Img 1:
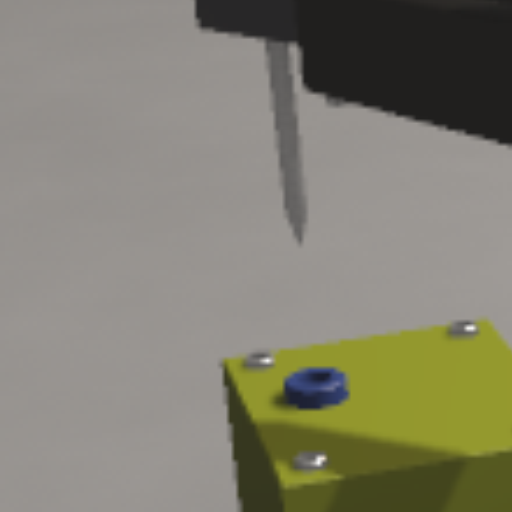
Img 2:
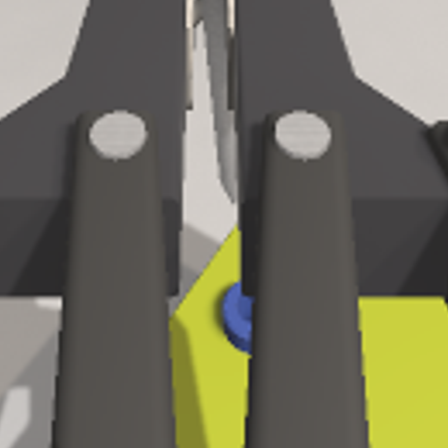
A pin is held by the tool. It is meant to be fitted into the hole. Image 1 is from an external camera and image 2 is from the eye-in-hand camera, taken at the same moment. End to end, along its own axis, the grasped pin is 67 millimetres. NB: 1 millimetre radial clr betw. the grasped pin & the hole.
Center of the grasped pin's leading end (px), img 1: (300, 244)
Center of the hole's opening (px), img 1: (314, 378)
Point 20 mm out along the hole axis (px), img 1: (302, 255)
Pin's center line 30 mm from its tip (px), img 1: (277, 50)
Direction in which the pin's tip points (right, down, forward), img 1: [0.06, 0.86, 0.50]
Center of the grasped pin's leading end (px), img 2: (234, 204)
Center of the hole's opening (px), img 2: (254, 305)
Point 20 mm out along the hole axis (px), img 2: (252, 203)
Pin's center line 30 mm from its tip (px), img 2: (217, 32)
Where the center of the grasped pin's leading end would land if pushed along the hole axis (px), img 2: (237, 324)
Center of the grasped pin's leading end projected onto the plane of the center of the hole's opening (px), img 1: (315, 387)
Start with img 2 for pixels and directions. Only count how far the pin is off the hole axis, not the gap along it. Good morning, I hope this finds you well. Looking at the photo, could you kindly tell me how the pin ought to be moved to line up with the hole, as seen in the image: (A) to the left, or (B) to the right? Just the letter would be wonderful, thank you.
B
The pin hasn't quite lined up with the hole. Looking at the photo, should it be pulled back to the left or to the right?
It should be pulled back to the right.
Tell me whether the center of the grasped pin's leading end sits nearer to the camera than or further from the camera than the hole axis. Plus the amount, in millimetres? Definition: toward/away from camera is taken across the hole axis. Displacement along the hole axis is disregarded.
Nearer, 2.9 mm
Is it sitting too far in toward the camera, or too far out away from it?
Too far in toward the camera
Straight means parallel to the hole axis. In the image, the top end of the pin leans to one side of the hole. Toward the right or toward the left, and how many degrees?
Toward the left, 3°
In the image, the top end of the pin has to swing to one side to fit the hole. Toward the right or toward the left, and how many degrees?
Toward the right, 3°
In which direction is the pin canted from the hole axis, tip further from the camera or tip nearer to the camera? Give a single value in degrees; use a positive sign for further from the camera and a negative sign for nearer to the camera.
3
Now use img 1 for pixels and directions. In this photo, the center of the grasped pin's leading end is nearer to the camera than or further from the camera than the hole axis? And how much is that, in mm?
Nearer, 3.9 mm
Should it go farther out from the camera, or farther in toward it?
Farther out from the camera, 3.9 mm.
